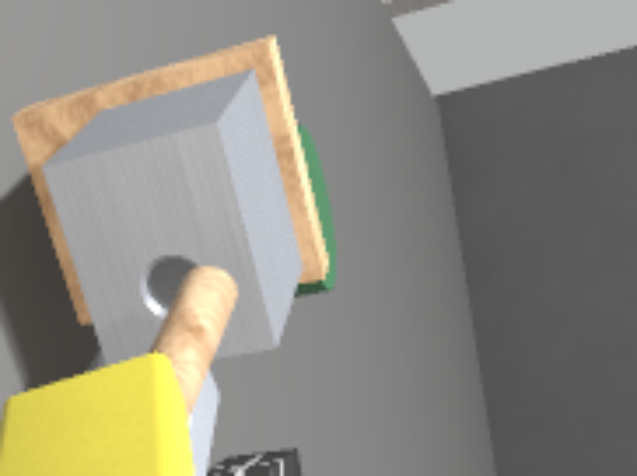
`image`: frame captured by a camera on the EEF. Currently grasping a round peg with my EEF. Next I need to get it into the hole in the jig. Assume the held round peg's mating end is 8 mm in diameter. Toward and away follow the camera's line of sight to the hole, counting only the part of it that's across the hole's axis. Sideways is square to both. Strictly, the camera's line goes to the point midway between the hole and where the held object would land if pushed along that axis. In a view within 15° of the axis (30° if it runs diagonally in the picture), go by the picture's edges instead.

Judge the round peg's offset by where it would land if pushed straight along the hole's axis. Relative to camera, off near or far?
Near
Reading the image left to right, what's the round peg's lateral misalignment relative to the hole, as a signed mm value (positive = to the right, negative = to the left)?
+5 mm
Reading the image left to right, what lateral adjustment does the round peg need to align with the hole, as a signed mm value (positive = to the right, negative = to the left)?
-5 mm
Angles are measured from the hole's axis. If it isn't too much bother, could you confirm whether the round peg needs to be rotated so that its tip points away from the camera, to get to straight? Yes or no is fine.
Yes
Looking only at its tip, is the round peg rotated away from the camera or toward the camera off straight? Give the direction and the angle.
Toward the camera, 8.4°
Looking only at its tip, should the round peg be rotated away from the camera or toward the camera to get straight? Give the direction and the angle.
Away from the camera, 8.4°
